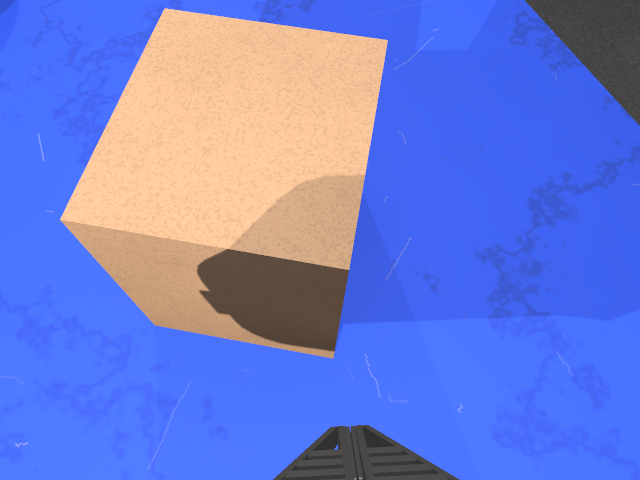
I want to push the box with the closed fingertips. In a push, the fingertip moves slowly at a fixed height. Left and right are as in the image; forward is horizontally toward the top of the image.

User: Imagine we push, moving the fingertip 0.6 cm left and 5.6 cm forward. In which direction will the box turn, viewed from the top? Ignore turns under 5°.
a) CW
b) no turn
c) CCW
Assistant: c

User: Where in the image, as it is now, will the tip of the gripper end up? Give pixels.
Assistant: [324, 225]

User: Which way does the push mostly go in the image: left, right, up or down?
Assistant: up

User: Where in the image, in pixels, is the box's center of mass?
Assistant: [257, 200]

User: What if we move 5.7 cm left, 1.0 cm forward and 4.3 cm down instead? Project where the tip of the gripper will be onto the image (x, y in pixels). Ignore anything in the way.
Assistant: [160, 416]

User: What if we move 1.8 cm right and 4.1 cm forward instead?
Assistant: [410, 273]

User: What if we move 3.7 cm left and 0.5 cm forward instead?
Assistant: [190, 411]
